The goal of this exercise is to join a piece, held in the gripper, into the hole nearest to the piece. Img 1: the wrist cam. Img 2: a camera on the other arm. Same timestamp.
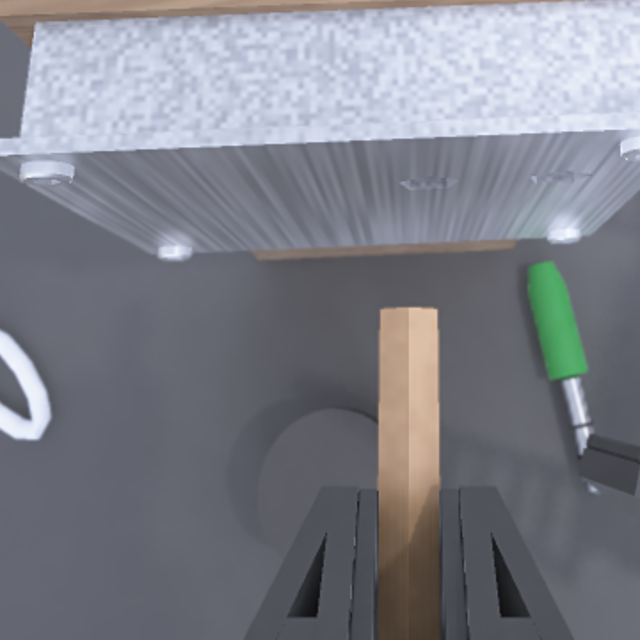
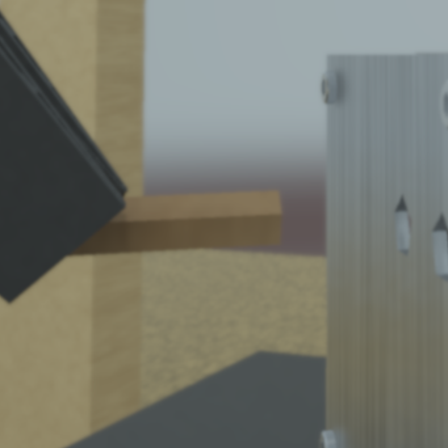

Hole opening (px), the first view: (429, 183)
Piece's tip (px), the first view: (408, 310)
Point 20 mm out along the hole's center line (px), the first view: (437, 350)
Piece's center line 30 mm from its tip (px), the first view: (408, 608)
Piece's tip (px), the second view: (278, 218)
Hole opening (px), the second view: (402, 226)
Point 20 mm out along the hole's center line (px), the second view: (244, 236)
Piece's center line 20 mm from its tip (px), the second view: (111, 227)
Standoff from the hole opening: 15.4 mm
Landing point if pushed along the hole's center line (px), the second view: (395, 211)
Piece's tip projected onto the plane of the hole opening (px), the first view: (403, 182)
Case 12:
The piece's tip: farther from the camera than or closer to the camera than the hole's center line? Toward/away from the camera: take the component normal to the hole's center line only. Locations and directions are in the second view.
Farther
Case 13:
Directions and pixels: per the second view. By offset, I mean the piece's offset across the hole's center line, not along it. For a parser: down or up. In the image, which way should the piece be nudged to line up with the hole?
down
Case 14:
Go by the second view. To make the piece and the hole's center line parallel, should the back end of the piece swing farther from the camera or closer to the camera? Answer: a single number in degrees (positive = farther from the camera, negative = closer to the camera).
-2
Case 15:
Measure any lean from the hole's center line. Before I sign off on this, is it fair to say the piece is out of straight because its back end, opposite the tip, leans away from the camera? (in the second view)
Yes
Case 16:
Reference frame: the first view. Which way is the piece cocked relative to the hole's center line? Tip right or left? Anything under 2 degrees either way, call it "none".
Right
